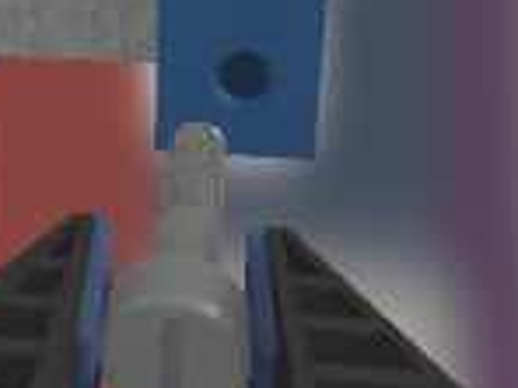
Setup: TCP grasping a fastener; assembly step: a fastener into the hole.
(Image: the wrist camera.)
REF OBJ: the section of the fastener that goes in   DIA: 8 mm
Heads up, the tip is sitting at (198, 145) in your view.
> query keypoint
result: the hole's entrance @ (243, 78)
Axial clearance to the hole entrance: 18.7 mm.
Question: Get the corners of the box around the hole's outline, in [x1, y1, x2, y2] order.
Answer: [217, 55, 269, 102]
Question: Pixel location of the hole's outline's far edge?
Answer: (244, 102)
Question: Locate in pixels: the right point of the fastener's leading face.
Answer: (225, 145)
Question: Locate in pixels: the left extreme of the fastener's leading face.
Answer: (170, 145)
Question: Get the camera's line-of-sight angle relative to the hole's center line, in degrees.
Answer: 27°
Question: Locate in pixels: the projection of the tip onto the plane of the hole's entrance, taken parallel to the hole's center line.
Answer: (198, 83)
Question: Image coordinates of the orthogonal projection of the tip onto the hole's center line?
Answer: (249, 140)
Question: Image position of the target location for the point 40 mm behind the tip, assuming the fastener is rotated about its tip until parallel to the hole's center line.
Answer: (197, 359)
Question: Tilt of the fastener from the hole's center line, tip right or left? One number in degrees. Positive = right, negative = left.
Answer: 3
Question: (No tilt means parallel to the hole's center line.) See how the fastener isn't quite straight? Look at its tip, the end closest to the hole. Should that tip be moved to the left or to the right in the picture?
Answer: Left
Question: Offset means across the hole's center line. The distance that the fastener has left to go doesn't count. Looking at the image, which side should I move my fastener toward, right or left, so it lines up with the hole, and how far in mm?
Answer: Right, 7 mm
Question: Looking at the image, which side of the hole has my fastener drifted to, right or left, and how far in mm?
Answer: Left, 7 mm
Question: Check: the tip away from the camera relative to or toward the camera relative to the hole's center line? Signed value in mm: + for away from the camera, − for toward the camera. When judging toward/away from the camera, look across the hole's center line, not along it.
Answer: 1
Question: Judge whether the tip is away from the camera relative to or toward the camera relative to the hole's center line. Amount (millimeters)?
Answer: away, 1 mm
